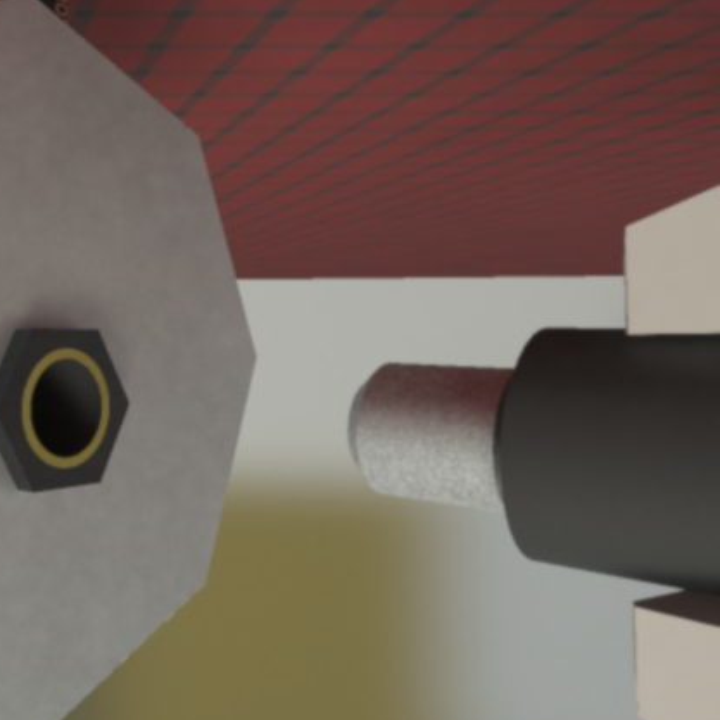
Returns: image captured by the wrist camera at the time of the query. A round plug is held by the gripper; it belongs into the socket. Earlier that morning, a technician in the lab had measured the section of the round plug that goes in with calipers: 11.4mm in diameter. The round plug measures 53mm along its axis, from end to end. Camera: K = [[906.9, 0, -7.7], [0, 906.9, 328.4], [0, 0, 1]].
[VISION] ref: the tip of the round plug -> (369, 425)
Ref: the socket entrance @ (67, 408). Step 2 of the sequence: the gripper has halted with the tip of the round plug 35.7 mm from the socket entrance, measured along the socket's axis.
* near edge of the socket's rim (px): (29, 405)
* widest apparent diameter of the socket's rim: 100 px
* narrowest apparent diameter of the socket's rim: 72 px
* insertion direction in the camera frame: [-0.63, 0.02, 0.78]
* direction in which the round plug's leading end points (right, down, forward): [-0.66, -0.02, 0.76]
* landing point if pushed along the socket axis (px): (86, 407)
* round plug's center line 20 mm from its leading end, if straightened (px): (634, 443)
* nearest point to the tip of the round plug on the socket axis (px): (351, 427)
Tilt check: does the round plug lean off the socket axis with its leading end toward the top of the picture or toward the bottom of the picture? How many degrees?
up, 2 degrees
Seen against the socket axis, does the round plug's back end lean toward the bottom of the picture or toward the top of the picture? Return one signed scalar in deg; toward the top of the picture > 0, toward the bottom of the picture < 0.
-2
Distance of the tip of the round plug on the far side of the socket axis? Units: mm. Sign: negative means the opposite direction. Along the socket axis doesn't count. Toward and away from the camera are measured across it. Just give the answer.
3
